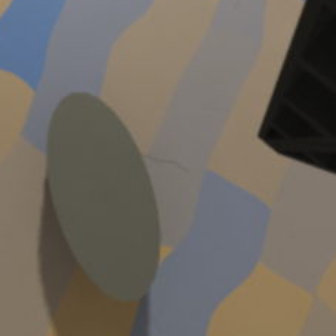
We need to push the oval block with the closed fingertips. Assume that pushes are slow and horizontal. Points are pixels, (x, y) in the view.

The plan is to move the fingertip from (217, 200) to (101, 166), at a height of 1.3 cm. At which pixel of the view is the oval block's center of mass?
(99, 190)

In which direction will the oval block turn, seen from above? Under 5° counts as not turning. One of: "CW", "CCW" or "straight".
CCW
